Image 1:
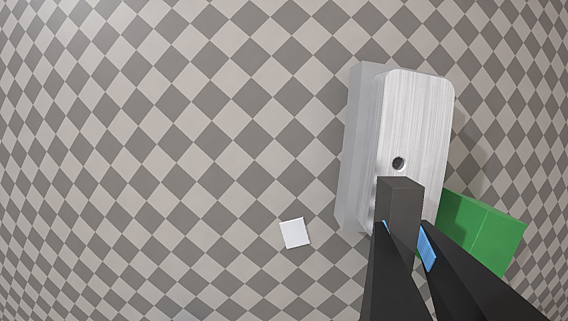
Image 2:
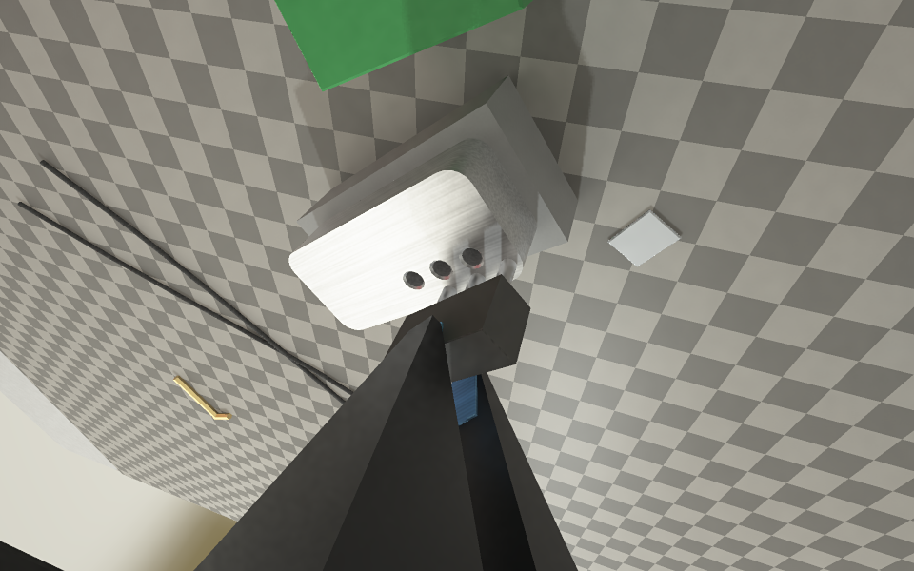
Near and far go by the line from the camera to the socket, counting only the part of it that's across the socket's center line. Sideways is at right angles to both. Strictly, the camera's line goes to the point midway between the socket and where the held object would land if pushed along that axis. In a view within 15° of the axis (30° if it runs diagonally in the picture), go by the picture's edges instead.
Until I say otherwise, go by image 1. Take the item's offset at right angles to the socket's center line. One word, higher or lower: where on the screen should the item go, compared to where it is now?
higher
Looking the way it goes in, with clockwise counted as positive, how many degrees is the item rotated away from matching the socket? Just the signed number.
-5
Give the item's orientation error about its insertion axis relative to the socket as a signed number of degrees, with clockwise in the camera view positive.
-5°
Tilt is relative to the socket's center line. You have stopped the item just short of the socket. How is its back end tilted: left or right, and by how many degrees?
Left, 2°
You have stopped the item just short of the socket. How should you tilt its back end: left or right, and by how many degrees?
Right, 2°
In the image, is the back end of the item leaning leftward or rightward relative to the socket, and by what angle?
Leftward, 2°
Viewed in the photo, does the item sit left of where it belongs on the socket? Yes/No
Yes
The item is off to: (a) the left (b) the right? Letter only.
a
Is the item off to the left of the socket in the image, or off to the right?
It's off to the left.
